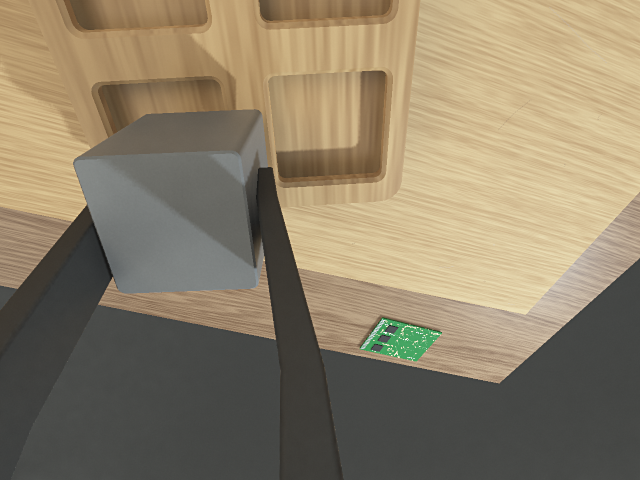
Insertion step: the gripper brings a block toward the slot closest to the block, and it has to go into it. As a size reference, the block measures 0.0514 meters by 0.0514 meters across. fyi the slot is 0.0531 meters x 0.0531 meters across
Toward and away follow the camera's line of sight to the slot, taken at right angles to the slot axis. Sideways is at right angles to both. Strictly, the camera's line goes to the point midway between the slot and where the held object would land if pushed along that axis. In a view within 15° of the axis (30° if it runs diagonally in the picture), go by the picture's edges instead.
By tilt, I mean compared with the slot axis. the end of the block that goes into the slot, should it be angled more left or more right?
left
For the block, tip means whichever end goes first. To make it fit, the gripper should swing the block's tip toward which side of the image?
Left
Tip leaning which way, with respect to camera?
Away from the camera.
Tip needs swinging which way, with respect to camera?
Toward the camera.
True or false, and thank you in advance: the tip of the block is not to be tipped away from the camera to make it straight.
True
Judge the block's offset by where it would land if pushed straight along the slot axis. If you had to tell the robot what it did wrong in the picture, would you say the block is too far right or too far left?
I'd say it's too far right.
